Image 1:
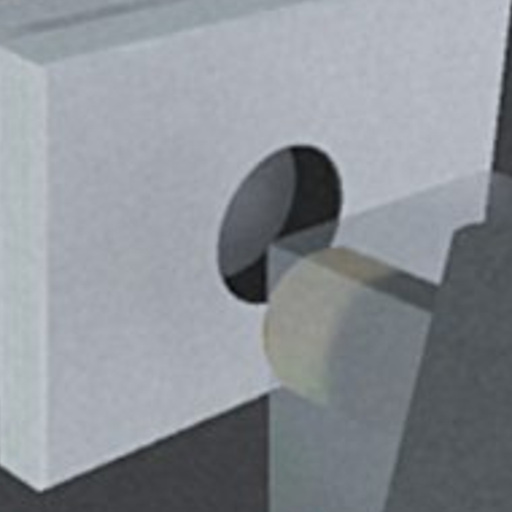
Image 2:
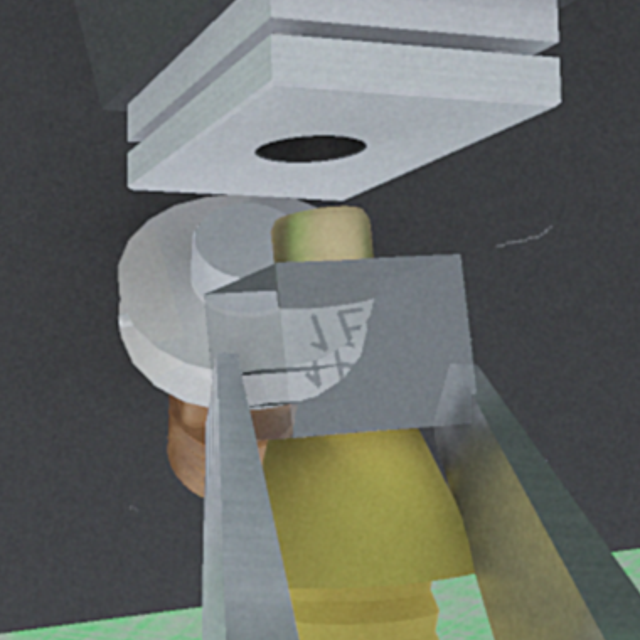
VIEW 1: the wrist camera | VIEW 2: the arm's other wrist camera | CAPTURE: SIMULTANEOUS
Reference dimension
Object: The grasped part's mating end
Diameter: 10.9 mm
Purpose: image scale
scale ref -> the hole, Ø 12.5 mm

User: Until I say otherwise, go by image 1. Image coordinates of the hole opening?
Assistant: (281, 225)

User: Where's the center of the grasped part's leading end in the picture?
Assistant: (313, 315)

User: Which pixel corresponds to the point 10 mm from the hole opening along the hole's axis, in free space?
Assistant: (377, 274)

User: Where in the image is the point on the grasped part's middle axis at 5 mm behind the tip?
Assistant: (363, 337)

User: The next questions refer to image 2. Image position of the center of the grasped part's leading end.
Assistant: (318, 216)

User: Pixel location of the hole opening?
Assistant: (310, 149)

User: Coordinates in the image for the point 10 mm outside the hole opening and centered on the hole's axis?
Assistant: (311, 232)

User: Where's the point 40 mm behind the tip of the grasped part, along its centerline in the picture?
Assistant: (356, 573)

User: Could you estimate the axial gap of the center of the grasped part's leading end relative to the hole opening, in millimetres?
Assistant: 9.3 mm

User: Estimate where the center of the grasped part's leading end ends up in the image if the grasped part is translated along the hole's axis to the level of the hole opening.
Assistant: (316, 136)

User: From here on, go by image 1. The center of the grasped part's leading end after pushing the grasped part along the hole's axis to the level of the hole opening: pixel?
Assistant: (225, 267)

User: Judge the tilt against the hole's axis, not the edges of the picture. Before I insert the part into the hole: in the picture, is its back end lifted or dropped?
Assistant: Lifted

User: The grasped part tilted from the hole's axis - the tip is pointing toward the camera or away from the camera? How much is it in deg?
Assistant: Away, 3.8°

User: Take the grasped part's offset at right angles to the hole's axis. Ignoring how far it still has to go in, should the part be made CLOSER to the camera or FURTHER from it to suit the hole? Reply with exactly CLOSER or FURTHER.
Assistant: FURTHER

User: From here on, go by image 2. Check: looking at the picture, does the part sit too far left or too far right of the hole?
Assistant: Too far right
